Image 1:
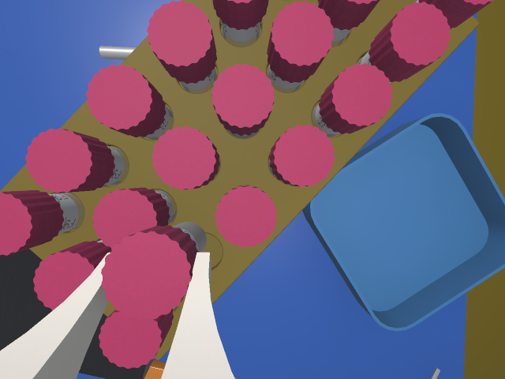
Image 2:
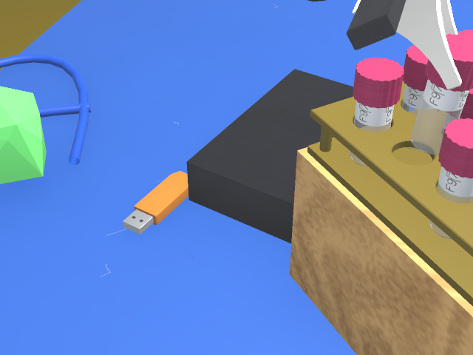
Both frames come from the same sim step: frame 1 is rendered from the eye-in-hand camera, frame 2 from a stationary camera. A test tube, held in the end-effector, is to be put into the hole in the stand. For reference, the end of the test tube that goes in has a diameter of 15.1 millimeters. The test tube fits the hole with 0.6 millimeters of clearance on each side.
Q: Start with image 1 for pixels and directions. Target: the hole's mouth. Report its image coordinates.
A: (202, 253)
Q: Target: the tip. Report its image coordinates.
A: (188, 240)
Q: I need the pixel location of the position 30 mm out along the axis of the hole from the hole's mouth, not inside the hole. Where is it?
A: (183, 286)
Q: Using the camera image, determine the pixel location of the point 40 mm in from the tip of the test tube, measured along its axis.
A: (151, 270)
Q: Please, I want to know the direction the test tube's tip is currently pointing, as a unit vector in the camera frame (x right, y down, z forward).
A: [-0.07, 0.04, 1.00]
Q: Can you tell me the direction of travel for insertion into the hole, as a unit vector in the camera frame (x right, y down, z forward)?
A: [-0.04, -0.04, 1.00]
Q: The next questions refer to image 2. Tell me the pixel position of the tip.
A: (429, 143)
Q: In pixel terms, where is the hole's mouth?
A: (413, 152)
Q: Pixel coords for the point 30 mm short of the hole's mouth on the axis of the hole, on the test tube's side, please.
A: (425, 85)
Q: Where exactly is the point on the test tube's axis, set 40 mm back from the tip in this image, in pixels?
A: (457, 55)
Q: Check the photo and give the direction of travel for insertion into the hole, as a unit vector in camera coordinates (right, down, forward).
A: [0.00, 0.79, 0.62]
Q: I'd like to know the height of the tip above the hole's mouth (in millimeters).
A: 1.6 mm
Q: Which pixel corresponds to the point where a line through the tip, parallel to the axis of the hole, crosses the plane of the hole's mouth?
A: (428, 147)
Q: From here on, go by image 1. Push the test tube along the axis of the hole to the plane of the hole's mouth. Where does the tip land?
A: (188, 239)
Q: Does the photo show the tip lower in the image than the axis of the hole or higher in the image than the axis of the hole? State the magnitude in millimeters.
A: higher, 5.6 mm
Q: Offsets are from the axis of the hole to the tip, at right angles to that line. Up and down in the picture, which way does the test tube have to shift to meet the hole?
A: Down
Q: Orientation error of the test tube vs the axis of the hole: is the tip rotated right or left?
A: left
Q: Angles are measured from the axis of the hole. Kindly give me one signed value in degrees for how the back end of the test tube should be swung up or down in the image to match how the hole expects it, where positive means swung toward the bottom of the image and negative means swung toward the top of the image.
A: +5°
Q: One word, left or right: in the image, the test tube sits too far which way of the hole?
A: left
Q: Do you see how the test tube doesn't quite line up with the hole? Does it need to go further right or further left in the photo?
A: It needs to go further right.
